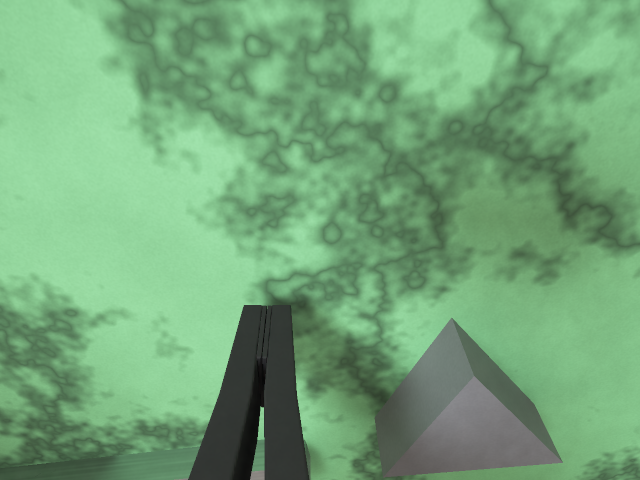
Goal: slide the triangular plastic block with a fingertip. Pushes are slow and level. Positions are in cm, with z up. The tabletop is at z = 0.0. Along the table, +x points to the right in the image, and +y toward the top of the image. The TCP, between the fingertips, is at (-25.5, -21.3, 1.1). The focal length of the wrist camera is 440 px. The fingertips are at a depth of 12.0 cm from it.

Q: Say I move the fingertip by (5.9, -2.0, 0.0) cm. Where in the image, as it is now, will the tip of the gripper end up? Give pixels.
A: (469, 373)

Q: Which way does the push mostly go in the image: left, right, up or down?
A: right

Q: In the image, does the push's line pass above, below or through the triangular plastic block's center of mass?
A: Above it

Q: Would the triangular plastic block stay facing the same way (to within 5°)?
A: No.
